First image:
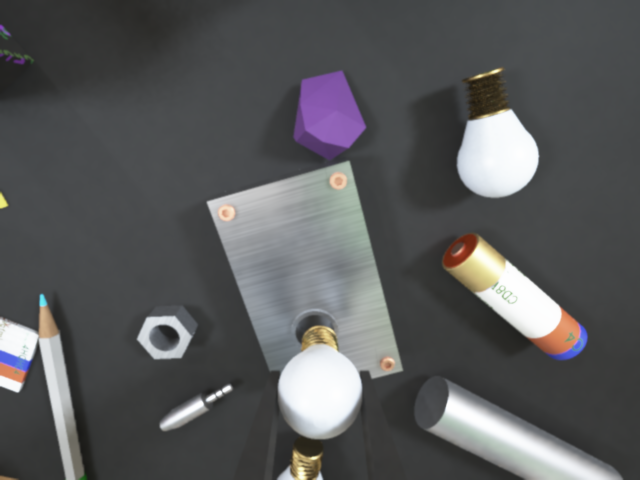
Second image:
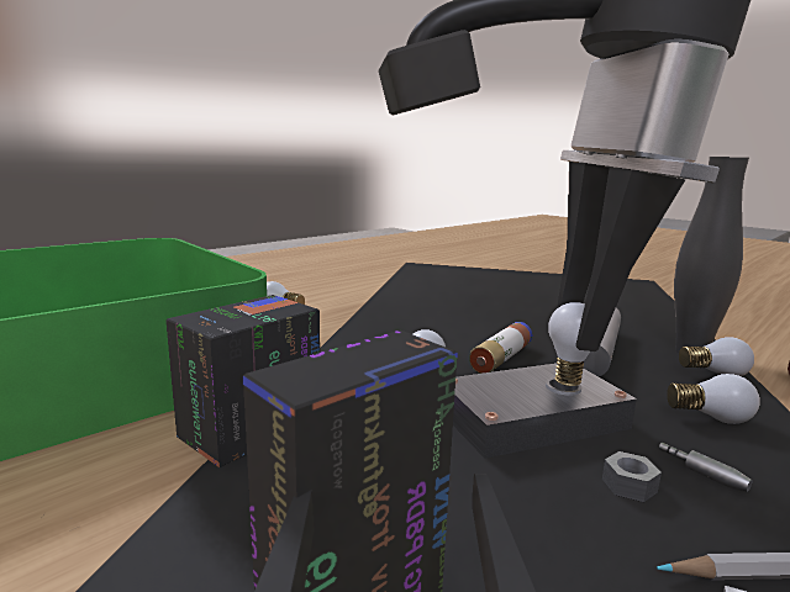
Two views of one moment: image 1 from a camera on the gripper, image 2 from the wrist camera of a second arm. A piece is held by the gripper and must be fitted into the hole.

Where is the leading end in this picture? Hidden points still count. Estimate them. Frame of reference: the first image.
[319, 340]

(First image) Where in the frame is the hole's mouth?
[314, 332]

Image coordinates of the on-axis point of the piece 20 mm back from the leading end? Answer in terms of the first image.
[319, 372]

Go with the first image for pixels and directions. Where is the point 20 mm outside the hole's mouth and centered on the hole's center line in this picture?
[315, 362]

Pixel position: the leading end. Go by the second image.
[567, 380]

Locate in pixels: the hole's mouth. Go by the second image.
[563, 384]

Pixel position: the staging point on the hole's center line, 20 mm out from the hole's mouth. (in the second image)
[568, 349]

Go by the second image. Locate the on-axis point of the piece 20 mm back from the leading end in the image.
[572, 346]

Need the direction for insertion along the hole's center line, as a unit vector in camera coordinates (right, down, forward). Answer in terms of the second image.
[-0.03, 0.96, 0.27]

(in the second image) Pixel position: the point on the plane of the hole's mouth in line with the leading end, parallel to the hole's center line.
[567, 383]

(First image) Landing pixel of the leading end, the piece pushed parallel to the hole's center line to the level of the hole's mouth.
[319, 339]

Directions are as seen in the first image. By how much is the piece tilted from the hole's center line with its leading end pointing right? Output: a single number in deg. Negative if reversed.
2

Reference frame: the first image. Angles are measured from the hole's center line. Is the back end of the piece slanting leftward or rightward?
It slants leftward.

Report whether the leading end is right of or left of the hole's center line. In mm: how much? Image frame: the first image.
2 mm right

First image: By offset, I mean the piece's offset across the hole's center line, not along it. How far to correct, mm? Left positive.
2 mm

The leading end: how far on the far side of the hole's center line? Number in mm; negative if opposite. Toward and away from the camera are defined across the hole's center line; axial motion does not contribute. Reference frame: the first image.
3

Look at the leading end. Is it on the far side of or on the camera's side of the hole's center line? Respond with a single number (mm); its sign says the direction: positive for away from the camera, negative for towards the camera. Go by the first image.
3

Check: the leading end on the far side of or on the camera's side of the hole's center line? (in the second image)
Far side

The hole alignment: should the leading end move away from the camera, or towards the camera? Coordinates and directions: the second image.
Towards
